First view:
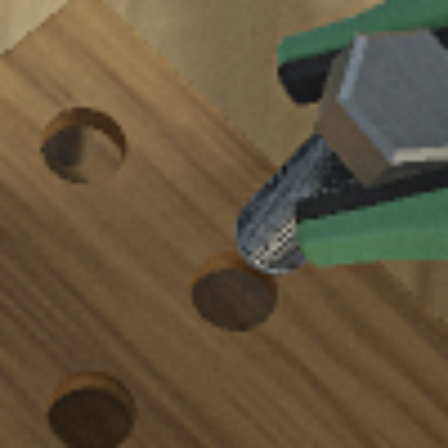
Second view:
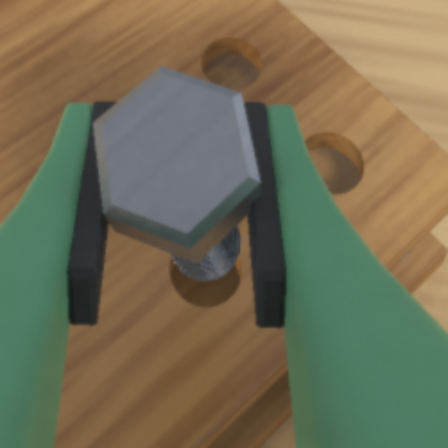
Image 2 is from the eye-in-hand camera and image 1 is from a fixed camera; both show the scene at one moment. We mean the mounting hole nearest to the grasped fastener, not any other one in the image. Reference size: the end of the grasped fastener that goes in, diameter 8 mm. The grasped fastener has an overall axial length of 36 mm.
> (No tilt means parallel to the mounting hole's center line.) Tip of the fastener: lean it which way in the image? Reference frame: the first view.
Right
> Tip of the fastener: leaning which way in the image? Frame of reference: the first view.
Left
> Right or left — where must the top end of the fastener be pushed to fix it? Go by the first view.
It must be pushed to the left.
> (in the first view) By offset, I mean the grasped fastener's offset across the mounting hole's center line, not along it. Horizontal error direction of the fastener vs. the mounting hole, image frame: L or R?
R
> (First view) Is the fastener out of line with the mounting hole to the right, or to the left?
right
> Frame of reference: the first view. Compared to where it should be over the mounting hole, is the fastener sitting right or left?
right
